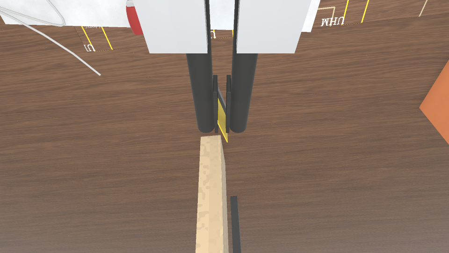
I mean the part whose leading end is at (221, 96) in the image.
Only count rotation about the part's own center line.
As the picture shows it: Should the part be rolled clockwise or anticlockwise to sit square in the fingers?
Clockwise

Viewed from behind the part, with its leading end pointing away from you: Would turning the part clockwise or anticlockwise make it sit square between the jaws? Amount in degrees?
18° clockwise
